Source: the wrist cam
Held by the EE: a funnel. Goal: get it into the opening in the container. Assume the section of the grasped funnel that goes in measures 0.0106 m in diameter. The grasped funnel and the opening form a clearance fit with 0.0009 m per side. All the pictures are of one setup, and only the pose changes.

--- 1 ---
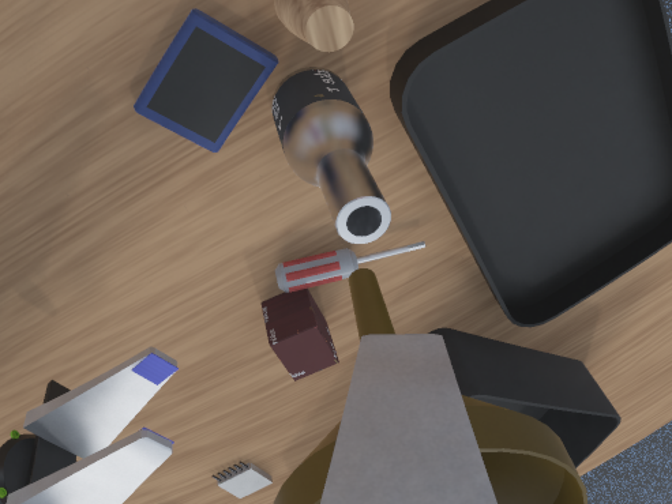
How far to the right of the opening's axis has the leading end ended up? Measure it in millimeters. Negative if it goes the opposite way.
-7.9
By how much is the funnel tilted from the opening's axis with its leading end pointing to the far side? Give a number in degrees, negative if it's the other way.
7
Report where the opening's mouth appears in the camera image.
(364, 221)
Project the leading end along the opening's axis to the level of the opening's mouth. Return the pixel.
(342, 230)

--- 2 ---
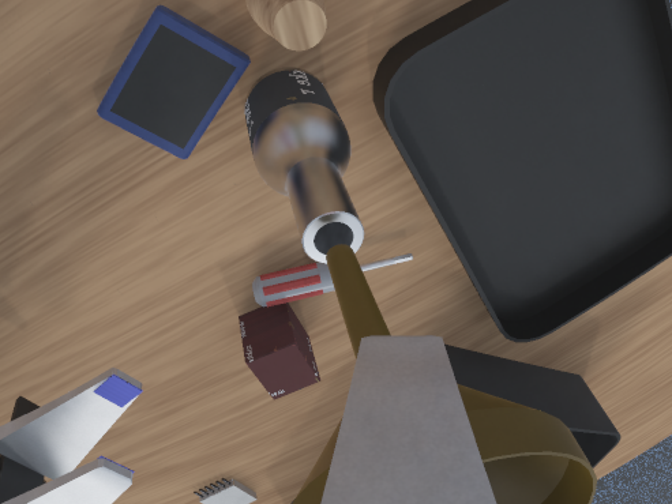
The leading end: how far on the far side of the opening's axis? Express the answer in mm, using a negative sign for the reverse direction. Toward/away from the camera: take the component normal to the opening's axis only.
0.0
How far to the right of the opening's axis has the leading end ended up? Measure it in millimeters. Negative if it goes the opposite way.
0.0
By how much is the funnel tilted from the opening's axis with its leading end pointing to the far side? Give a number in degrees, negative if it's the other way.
0
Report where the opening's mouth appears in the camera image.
(333, 239)
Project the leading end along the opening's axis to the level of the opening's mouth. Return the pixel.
(333, 239)

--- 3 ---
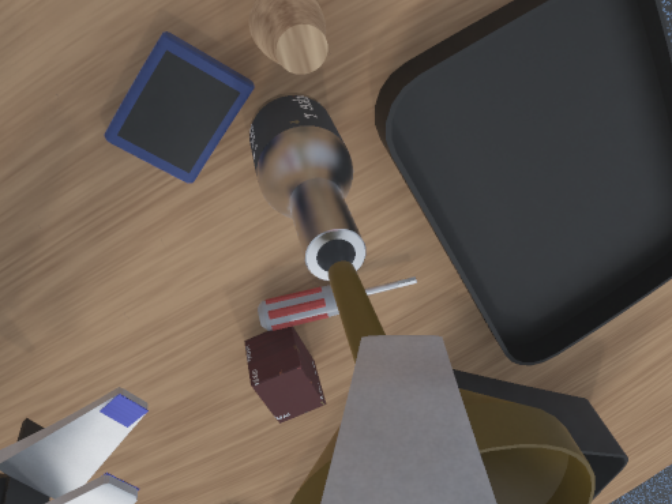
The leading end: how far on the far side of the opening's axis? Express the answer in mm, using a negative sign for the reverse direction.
0.3
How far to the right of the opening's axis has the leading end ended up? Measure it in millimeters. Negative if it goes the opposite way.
-0.2
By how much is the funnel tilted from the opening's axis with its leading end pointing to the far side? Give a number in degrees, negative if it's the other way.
0
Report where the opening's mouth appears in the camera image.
(336, 256)
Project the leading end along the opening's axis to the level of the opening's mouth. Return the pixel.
(335, 257)
